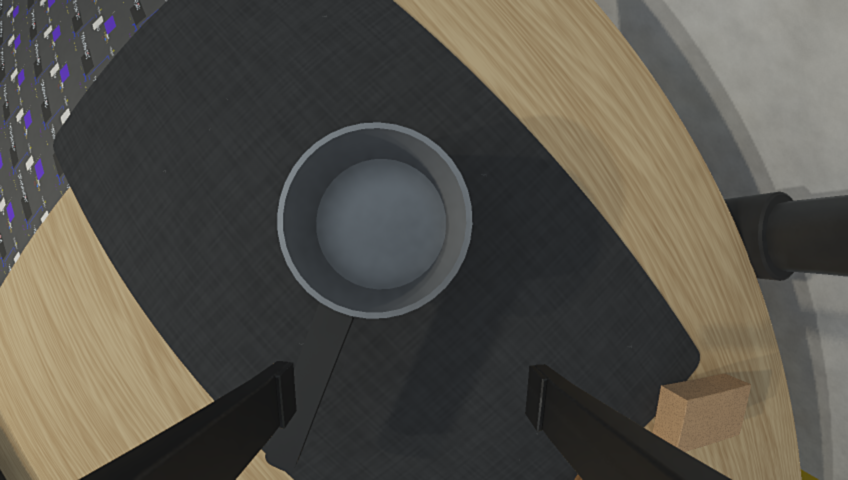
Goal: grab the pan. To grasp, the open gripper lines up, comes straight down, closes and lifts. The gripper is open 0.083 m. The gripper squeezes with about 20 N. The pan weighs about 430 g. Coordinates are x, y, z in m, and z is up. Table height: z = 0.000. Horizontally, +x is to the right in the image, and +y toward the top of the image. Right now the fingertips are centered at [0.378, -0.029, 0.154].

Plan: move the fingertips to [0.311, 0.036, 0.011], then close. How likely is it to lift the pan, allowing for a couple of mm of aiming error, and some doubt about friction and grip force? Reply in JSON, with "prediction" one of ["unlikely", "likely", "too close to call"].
{"prediction": "likely"}

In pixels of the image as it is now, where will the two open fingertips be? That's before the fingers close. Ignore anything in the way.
[262, 223] and [374, 224]

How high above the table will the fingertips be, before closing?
0.011 m
